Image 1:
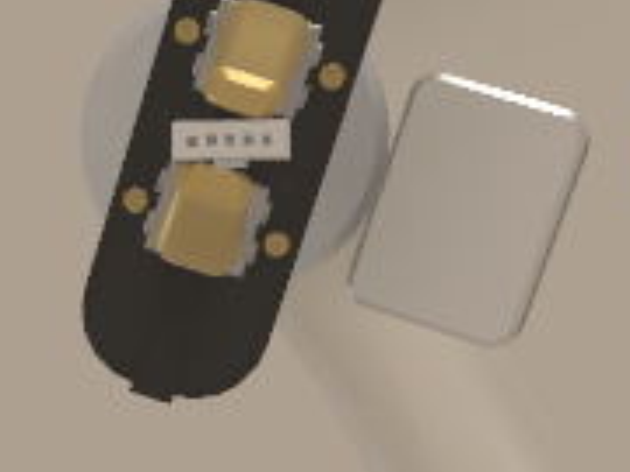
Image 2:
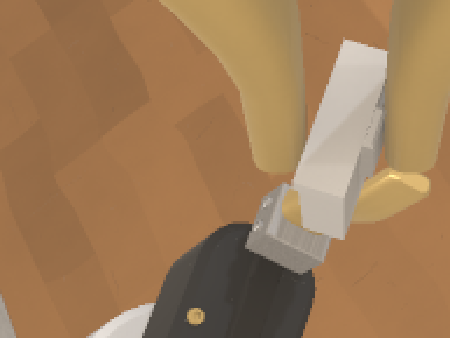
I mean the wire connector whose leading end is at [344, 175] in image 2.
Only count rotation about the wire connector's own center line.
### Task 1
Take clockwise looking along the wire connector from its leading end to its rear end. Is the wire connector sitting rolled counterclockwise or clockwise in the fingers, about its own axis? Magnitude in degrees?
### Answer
Counterclockwise, 18 degrees
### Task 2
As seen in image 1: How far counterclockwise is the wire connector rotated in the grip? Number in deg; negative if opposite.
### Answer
18
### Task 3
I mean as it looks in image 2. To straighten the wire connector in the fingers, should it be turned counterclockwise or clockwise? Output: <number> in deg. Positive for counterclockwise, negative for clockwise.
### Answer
18
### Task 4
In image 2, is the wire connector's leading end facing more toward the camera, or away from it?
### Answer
Away
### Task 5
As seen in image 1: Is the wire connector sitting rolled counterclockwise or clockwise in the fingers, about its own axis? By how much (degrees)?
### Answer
Counterclockwise, 18 degrees
